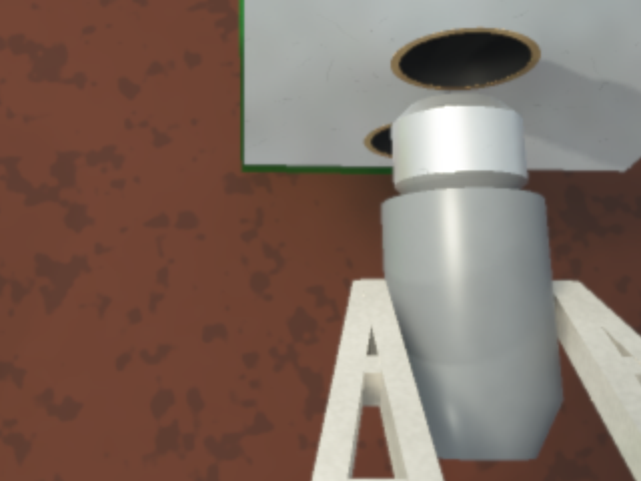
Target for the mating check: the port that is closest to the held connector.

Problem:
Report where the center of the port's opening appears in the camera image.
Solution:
[464, 61]
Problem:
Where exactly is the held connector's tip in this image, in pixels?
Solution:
[454, 106]
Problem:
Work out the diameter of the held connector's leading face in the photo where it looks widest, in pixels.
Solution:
91
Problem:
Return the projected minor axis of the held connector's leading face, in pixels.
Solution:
25
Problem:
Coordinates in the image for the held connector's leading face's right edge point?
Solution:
[500, 103]
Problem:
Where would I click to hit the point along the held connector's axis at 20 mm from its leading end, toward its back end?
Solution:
[464, 247]
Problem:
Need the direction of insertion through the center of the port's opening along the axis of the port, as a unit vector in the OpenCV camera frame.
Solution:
[0.03, -0.92, 0.38]
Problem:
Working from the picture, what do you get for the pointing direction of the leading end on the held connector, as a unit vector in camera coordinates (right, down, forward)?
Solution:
[0.01, -0.96, 0.29]
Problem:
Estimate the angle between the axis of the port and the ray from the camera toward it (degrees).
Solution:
65
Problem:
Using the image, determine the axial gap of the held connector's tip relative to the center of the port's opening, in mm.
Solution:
7
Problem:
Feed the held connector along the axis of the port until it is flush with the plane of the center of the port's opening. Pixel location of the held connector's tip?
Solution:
[451, 63]
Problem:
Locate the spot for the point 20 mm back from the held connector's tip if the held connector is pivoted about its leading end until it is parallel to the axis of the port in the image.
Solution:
[465, 244]
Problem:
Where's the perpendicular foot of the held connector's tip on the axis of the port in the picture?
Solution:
[467, 104]
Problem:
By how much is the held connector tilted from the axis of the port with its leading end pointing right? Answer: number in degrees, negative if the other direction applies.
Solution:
0
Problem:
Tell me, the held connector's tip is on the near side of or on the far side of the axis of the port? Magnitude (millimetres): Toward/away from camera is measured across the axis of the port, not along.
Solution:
0 mm
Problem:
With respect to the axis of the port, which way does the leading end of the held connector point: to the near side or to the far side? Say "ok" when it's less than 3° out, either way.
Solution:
Near side
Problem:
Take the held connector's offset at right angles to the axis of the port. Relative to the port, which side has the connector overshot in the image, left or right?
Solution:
Left
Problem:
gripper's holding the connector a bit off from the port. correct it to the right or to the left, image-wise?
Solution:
to the right
